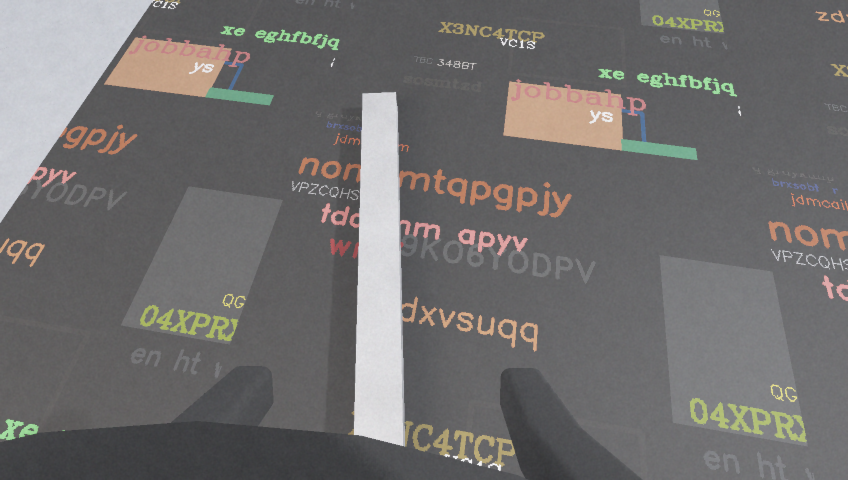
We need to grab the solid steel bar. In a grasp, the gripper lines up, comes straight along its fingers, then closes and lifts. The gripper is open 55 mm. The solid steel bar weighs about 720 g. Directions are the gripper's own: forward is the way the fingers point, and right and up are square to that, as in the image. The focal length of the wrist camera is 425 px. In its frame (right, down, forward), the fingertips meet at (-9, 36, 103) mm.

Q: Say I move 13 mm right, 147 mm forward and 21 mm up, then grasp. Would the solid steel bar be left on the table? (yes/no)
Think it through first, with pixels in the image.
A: Open fingertips: (385, 225) and (481, 226)
Their height above the table: 12 mm
Way in: a finger hits the solid steel bar at (379, 238).
Answer: yes

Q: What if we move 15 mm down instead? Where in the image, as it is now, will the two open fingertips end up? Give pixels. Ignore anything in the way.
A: (275, 443) and (497, 445)
